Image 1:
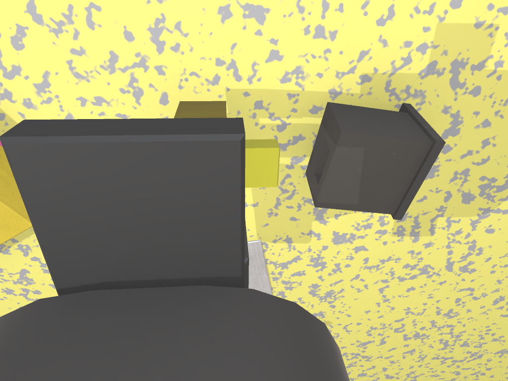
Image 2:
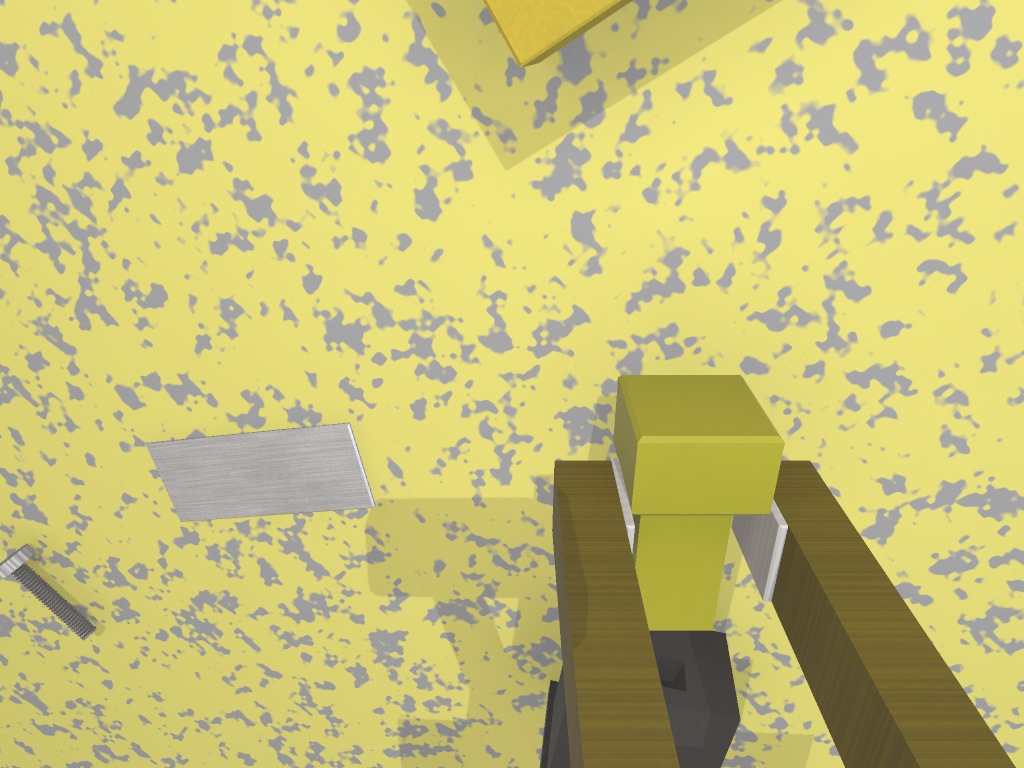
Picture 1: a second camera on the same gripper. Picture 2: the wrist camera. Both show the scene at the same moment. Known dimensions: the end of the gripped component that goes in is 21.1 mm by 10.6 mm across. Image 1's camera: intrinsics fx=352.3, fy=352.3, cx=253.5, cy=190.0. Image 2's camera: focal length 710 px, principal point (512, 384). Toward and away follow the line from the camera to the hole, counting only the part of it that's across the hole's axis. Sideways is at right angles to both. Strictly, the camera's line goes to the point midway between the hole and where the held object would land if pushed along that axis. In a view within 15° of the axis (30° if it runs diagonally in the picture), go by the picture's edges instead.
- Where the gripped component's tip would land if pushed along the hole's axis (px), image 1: (323, 168)
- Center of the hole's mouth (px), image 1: (321, 162)

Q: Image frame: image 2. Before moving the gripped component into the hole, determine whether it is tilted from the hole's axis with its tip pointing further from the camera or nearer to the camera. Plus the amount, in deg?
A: 3° further

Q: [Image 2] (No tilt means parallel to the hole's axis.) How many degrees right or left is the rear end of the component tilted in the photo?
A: 7° left.

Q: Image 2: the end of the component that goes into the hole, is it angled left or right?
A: right

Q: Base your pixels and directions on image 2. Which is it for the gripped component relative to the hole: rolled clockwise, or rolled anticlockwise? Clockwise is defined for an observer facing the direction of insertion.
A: Anticlockwise

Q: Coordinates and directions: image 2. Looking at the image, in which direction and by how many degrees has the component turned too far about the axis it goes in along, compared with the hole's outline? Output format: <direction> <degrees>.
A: counterclockwise 8
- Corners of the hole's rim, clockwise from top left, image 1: (325, 139), (330, 150), (318, 185), (314, 173)
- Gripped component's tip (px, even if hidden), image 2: (666, 616)
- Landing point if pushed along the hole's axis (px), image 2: (646, 679)
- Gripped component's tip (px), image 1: (277, 163)
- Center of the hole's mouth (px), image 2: (647, 667)
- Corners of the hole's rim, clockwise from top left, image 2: (609, 645), (683, 660), (686, 691), (609, 675)
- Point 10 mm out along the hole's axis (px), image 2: (655, 642)

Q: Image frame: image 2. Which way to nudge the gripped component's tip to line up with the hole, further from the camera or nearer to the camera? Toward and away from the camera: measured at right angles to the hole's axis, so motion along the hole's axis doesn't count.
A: Further

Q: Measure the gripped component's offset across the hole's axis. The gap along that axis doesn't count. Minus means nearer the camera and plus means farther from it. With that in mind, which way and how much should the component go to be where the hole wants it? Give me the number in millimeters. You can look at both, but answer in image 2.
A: +4.2 mm
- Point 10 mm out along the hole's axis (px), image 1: (302, 160)
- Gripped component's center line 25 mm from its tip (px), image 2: (676, 540)
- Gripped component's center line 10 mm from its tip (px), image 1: (257, 163)
